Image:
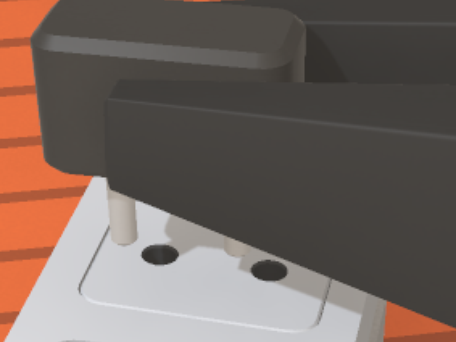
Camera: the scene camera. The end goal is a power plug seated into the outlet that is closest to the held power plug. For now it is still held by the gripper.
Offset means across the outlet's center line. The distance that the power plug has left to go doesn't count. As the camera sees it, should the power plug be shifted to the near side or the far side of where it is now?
the far side

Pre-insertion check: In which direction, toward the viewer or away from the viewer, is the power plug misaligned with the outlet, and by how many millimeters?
Toward the viewer, 5.5 mm

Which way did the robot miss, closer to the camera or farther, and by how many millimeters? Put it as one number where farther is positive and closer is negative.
-5.5 mm

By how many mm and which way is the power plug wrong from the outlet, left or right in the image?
5.6 mm left

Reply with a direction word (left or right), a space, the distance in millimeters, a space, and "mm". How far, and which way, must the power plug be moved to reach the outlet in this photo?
right 5.6 mm

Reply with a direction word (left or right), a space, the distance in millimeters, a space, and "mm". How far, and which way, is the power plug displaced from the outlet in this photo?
left 5.6 mm

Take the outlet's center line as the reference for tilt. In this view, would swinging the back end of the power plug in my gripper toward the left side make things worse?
Yes

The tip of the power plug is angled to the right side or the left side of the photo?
It is angled to the right side.

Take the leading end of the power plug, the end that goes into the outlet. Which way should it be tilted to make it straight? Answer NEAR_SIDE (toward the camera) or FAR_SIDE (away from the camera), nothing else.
FAR_SIDE

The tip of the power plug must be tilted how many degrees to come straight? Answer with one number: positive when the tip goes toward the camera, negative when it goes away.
-2°
